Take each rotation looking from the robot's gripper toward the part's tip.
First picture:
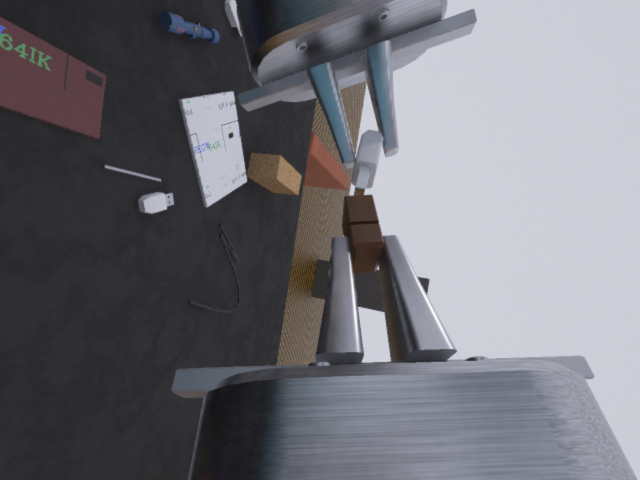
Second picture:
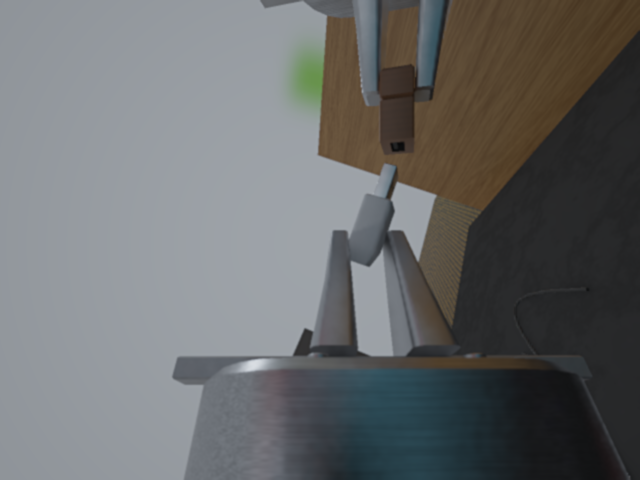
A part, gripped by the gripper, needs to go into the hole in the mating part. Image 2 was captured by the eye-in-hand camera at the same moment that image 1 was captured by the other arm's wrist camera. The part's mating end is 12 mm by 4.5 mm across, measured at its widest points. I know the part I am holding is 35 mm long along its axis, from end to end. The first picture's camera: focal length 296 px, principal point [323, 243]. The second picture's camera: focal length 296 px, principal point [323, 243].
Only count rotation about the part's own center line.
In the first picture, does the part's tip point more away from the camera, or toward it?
Toward

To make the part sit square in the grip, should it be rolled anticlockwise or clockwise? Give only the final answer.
Clockwise

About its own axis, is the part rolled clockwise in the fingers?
No
